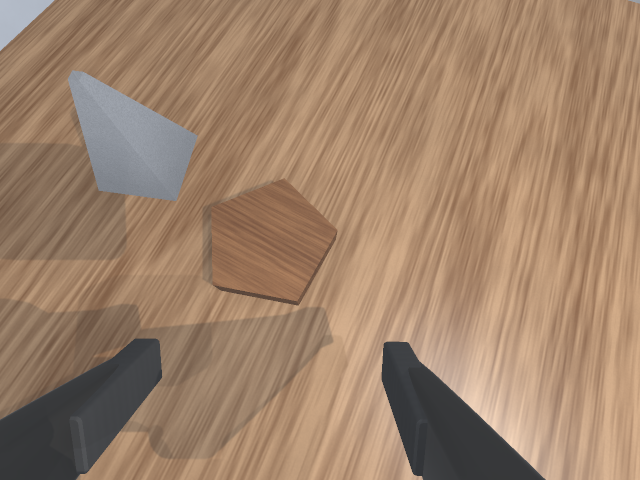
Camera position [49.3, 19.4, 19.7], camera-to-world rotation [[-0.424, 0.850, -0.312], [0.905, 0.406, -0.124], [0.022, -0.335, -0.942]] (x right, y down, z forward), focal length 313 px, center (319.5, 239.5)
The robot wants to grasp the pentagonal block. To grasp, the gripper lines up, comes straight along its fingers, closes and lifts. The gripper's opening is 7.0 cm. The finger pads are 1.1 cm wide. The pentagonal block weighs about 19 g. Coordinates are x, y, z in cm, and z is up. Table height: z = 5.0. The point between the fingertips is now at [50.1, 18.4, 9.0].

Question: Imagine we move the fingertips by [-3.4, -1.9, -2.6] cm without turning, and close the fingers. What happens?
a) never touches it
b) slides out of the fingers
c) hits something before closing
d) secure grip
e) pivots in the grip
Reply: b

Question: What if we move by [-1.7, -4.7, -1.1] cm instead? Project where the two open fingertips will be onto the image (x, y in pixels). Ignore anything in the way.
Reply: [95, 260] and [278, 263]
